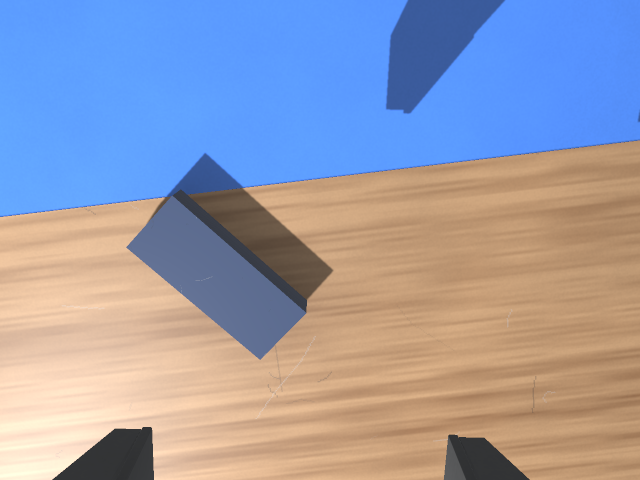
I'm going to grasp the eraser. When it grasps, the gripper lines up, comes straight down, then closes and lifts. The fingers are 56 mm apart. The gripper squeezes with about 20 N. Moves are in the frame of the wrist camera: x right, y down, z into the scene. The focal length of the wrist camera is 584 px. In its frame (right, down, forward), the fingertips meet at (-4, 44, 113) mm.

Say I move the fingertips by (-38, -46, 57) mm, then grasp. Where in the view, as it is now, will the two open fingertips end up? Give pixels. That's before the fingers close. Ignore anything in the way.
(79, 229) and (272, 235)

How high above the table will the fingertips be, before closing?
7 mm

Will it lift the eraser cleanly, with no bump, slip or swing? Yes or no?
Yes
